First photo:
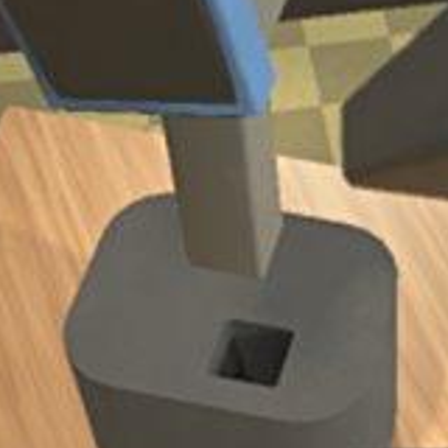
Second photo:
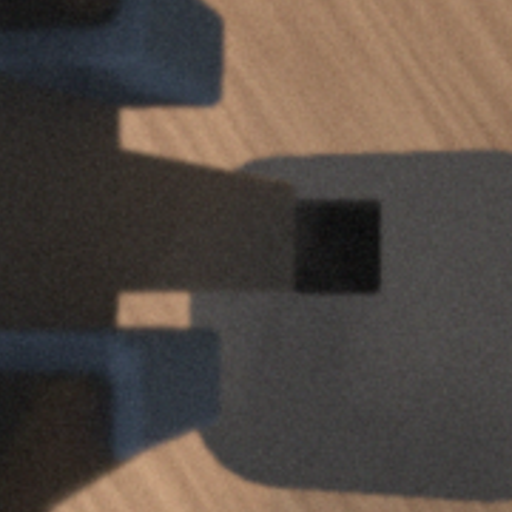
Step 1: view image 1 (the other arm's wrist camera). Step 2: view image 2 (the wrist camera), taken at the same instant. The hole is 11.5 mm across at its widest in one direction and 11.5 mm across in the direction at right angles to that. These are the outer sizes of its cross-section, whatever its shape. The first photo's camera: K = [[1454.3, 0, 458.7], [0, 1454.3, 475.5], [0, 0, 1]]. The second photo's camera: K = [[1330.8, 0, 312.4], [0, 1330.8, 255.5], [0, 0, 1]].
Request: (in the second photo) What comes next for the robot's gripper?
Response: It's lined up and straight, so push it straight in.
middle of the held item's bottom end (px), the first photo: (235, 243)
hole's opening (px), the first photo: (251, 352)
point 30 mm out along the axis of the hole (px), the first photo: (233, 227)
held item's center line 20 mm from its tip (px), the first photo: (222, 144)
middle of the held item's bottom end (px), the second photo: (245, 237)
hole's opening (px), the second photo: (335, 246)
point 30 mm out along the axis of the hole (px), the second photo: (231, 237)
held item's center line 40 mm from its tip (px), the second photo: (22, 217)
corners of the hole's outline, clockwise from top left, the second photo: (292, 199), (381, 198), (380, 294), (291, 293)
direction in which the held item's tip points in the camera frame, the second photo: [0.36, 0.02, 0.93]
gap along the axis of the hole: 26.7 mm
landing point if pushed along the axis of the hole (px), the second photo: (335, 245)
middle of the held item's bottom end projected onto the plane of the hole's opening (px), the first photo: (251, 353)
